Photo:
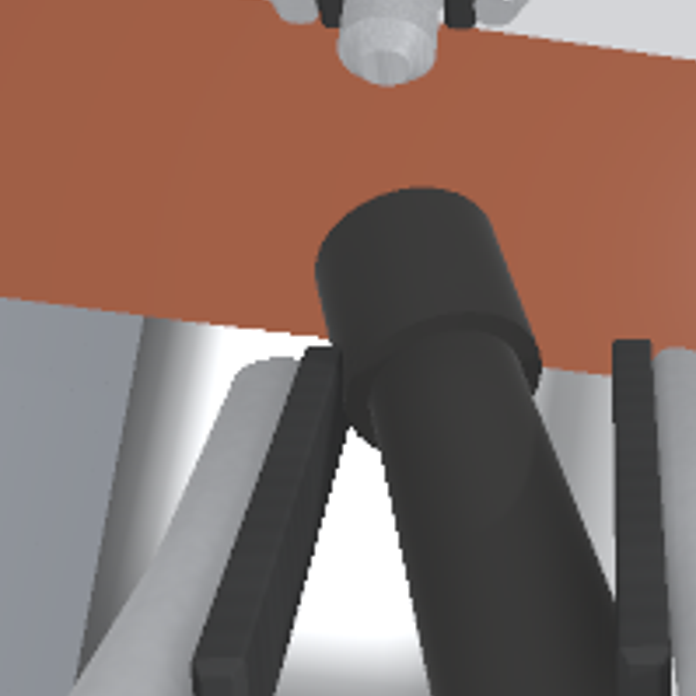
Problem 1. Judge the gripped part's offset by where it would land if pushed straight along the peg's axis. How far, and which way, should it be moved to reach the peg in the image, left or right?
2.6 mm left
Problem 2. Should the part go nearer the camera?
Yes
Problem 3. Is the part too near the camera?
No
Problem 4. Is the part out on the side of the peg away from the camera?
Yes
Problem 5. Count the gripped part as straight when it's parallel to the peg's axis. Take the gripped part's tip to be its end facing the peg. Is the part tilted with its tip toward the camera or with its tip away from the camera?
It's tilted 14° with its tip away from the camera.
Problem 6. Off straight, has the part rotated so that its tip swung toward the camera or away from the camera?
Away from the camera
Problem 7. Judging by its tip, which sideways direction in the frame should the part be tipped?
Right
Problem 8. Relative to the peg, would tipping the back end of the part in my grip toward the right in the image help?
No
